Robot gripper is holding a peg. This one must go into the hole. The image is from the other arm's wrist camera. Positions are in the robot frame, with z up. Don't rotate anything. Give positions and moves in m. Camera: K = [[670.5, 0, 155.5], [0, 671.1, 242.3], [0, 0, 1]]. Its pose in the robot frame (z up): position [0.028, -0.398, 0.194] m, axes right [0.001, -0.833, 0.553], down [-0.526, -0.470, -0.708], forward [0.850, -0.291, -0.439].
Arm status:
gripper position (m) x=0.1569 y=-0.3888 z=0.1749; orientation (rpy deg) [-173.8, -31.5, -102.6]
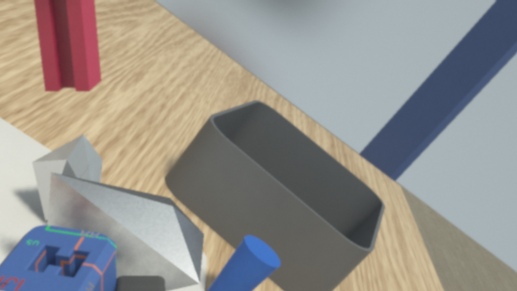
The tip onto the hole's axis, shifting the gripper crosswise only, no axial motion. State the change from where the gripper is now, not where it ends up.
x=-0.0201 y=0.0016 z=-0.0010
